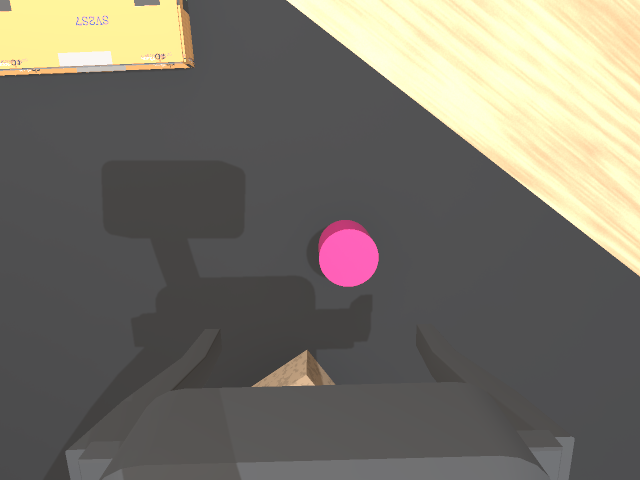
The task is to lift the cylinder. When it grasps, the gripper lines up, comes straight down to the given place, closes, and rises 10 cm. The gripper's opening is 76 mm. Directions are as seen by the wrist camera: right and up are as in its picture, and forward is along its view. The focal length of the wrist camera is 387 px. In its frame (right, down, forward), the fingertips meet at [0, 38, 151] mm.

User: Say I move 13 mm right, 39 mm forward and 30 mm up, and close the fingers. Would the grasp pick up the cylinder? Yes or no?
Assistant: Yes

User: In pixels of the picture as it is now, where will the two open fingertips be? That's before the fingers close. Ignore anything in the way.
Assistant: [268, 257] and [423, 253]
